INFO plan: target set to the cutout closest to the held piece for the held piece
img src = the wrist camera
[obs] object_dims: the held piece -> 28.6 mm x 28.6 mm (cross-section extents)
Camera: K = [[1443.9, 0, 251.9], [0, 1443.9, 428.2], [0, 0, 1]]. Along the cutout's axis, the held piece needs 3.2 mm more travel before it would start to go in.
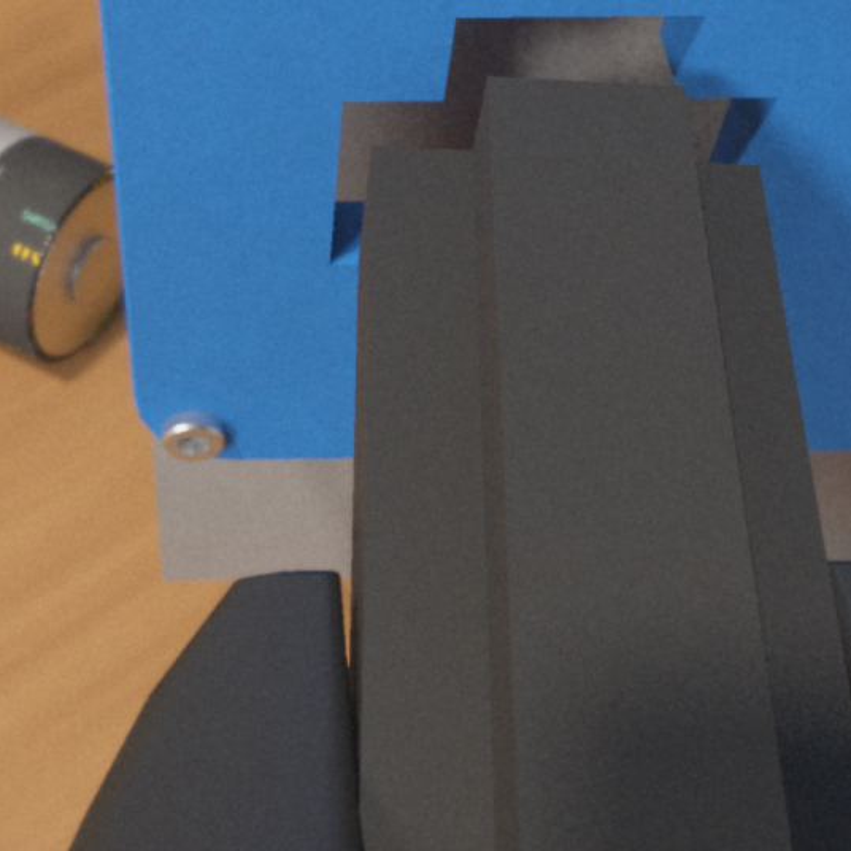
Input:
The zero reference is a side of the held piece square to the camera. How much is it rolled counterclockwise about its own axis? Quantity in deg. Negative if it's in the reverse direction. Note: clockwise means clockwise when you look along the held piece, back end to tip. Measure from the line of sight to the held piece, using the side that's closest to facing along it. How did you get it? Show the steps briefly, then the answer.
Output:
Across its tip, its midline runs from (364, 206) to (732, 225)
Square to the camera, that would run from (366, 232) to (739, 197)
So it's rolled about 13° clockwise
Answer: -13

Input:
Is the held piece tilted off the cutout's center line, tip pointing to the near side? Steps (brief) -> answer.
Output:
Tip at (547, 215)
30 mm back along its center line: (571, 560)
If it were straight, that would be at (616, 543)
The difference has a component of 11.3 px to the far side
At about 7.69 px/mm, that's 11.3 / 7.69 = 1.5 mm
Its back end leans asin(1.5 / 30) = 3° that way, so its tip points to the near side
Answer: Yes

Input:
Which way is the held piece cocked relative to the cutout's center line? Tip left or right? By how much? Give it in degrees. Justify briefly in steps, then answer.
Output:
Tip at (547, 215)
30 mm back along its center line: (571, 560)
If it were straight, that would be at (616, 543)
The difference has a component of 48.6 px left
At about 15.45 px/mm, that's 48.6 / 15.45 = 3.1 mm
Its back end leans asin(3.1 / 30) = 6° that way, so its tip points right
Answer: 6 degrees right

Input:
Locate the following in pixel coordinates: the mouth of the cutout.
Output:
(540, 186)

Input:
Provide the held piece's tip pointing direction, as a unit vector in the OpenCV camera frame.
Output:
[0.06, -0.85, 0.53]

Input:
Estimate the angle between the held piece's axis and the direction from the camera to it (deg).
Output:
50

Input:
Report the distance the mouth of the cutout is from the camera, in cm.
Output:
11.8 cm

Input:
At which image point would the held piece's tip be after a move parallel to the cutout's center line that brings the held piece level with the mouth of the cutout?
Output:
(541, 187)
